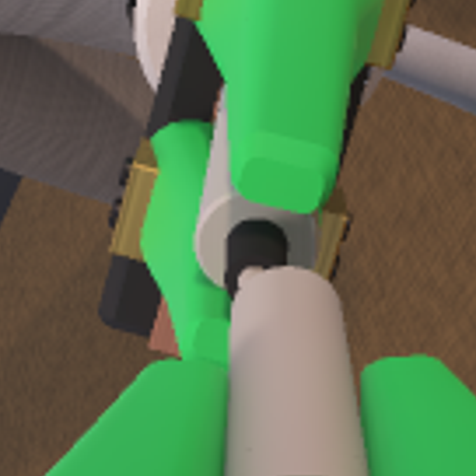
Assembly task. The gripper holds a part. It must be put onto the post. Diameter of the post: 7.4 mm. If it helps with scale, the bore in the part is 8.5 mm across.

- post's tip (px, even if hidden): [253, 308]
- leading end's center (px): [286, 314]
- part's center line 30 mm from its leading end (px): [295, 464]
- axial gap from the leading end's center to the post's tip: 0.3 mm
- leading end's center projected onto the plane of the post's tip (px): [286, 313]
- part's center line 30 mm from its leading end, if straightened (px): [285, 469]
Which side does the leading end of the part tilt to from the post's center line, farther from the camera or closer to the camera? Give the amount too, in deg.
farther, 1°
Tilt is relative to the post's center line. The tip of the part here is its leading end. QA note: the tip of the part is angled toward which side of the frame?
Left
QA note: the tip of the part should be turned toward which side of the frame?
Right
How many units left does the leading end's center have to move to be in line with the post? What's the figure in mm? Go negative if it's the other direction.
+3.5
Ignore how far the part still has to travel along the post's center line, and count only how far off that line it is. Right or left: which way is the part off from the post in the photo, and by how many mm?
Right, 3.5 mm
